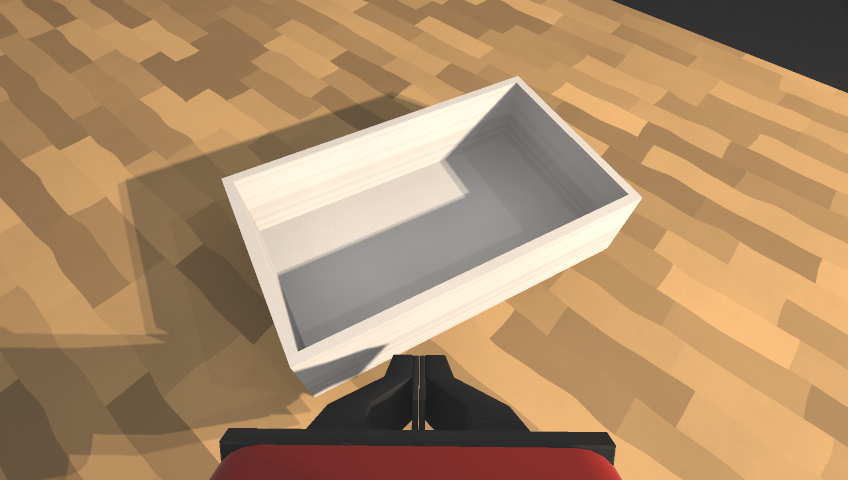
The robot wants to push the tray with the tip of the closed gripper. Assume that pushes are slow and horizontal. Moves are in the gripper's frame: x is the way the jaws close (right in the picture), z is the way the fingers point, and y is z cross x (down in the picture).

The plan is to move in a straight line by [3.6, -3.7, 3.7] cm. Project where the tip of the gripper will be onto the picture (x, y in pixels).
[505, 253]

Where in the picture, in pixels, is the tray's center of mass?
[429, 223]

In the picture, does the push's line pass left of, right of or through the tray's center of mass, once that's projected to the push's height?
Right of it

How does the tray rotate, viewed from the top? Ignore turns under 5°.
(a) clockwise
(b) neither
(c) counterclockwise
c

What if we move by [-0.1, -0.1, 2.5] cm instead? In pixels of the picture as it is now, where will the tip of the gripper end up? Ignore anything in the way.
[417, 342]

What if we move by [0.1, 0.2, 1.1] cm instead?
[423, 365]

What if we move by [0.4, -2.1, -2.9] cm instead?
[433, 359]

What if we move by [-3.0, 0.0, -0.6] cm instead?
[332, 384]
